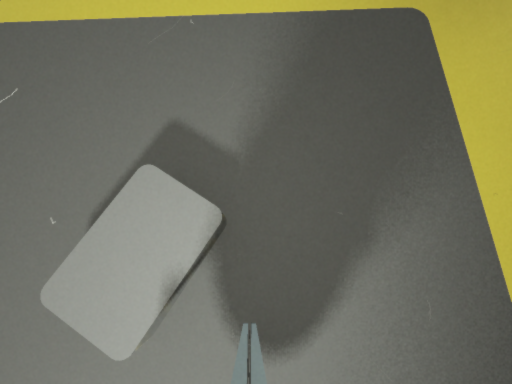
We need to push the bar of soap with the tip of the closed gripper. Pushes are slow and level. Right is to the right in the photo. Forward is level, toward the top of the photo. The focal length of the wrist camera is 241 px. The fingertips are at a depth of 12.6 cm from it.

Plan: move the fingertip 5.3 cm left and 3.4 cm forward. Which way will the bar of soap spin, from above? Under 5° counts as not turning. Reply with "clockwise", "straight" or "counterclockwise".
straight
